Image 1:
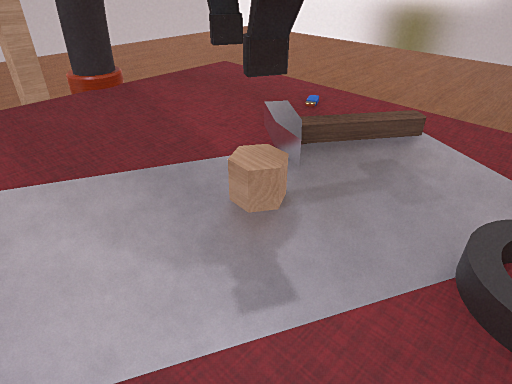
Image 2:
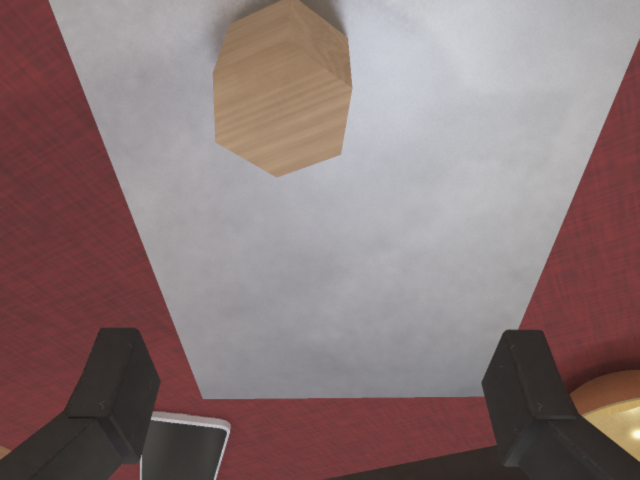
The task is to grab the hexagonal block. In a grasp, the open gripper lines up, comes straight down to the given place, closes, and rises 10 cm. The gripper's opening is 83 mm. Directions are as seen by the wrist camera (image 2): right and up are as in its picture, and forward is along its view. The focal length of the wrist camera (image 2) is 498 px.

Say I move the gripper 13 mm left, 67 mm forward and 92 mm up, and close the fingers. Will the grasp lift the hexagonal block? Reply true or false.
true

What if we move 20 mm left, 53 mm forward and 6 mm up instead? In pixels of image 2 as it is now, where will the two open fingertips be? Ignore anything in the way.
[144, 302] and [380, 303]

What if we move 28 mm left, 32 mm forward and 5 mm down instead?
[96, 349] and [365, 351]
